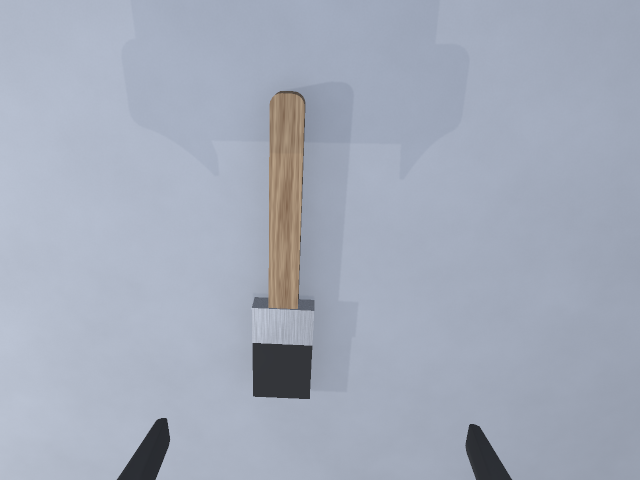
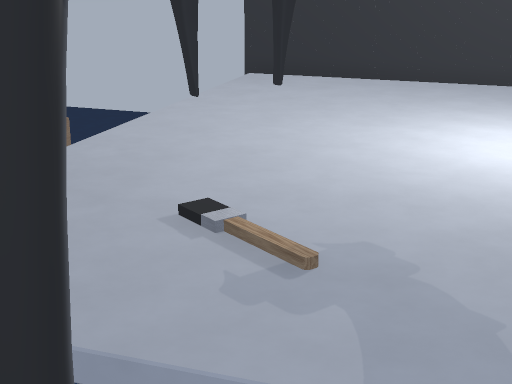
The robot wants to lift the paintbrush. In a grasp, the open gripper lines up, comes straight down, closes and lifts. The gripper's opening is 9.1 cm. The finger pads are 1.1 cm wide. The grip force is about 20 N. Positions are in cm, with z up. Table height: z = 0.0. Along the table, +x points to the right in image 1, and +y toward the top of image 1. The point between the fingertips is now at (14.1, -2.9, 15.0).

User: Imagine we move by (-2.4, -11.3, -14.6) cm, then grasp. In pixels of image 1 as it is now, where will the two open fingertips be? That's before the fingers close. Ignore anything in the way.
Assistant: (221, 387) and (352, 390)

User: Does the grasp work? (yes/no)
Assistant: yes

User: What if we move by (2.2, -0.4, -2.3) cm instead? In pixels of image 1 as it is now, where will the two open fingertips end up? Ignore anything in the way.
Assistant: (253, 387) and (510, 393)
